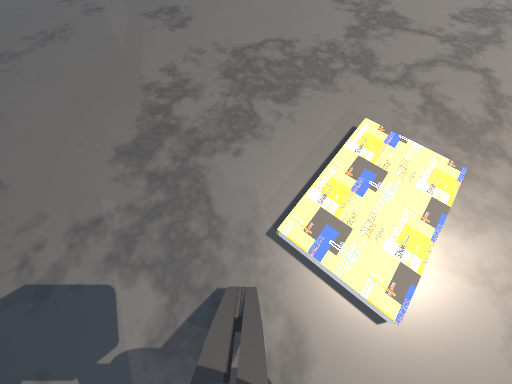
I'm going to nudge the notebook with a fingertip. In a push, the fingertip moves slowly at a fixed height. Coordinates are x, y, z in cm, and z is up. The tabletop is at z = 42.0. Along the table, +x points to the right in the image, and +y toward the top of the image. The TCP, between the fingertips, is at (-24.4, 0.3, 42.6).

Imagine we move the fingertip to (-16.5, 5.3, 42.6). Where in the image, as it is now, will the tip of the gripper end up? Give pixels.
(354, 214)

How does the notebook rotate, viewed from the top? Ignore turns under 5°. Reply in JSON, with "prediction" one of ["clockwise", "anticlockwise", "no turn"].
{"prediction": "no turn"}
